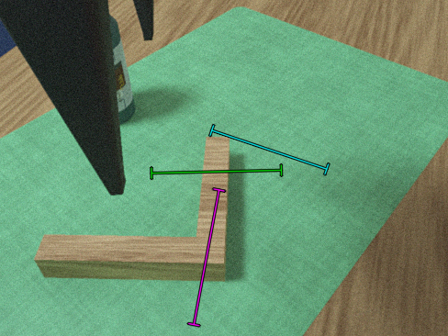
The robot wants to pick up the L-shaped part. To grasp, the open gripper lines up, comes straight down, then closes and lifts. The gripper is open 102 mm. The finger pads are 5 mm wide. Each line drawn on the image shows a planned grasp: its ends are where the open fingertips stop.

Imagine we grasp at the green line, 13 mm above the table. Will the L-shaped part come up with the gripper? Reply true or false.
true
